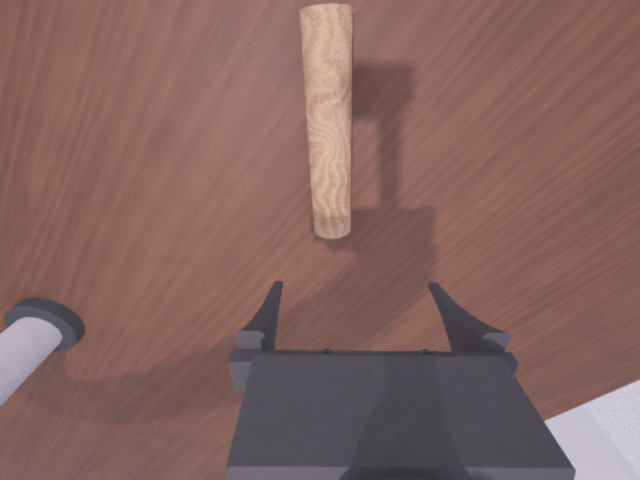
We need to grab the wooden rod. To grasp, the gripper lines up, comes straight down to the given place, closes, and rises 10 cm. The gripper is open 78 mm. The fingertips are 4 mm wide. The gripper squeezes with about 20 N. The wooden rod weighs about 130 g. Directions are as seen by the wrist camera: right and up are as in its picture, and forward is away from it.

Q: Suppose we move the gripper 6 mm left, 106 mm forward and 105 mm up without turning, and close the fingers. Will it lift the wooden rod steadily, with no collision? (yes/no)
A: yes

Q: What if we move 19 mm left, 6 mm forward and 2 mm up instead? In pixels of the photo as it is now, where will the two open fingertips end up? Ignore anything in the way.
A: (250, 278) and (390, 279)

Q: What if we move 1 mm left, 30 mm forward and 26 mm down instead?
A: (287, 316) and (408, 317)
